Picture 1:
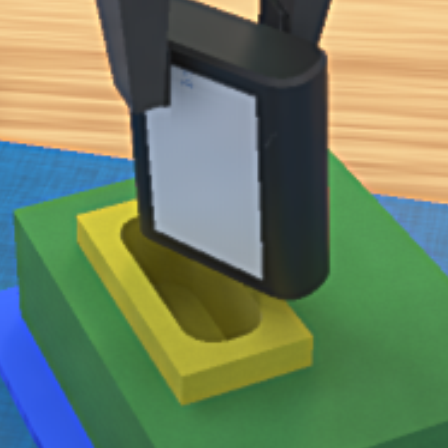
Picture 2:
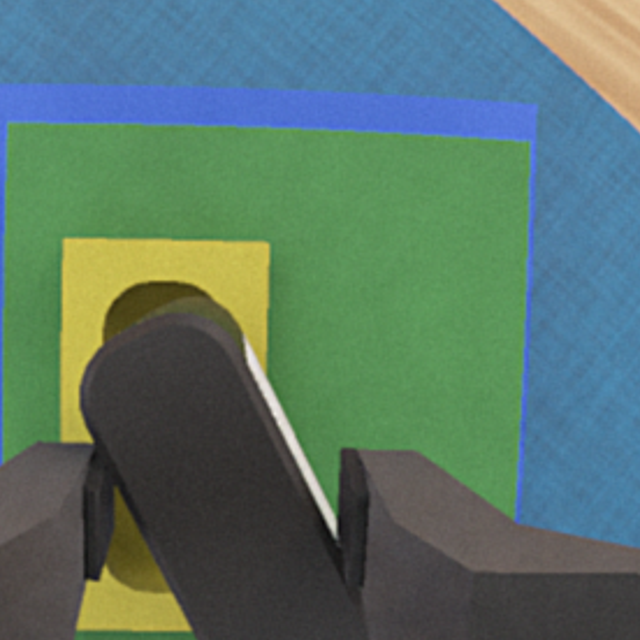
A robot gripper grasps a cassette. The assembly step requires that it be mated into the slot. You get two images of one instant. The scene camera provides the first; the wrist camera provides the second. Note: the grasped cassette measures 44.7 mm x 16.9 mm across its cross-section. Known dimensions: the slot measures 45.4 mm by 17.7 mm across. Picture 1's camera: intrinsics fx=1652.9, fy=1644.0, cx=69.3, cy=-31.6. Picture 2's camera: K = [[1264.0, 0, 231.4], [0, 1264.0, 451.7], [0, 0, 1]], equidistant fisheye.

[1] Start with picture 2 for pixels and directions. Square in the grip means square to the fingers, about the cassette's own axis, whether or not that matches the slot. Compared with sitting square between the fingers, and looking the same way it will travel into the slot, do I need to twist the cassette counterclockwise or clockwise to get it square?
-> clockwise

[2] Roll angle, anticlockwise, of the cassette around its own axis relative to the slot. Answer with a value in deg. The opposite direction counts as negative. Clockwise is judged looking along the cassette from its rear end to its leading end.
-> 28.0

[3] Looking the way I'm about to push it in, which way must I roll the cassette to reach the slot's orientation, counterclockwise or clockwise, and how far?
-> Clockwise, 28.0°.

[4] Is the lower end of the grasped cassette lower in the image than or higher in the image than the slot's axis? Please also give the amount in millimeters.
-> 0.8 mm lower

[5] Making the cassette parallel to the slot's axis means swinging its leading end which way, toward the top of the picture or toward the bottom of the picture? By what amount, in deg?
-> 0.4° down

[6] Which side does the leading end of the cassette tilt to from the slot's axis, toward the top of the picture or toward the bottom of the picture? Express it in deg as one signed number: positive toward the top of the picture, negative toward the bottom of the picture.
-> 0.4

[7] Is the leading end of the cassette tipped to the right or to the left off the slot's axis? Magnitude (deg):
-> 3.1° right

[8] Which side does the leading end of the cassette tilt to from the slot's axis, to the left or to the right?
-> Right
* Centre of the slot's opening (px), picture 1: [188, 272]
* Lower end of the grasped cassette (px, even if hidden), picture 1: [232, 250]
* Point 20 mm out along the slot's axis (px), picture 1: [187, 197]
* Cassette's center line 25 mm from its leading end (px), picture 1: [227, 157]
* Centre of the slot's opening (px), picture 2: [162, 439]
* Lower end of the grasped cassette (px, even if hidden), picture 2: [233, 447]
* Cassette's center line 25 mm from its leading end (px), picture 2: [233, 478]
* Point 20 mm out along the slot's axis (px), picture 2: [162, 460]
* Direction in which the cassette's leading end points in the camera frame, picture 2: [0.00, -0.15, 0.99]
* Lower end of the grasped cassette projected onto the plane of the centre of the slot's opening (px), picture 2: [232, 444]
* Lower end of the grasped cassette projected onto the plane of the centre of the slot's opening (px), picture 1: [232, 262]
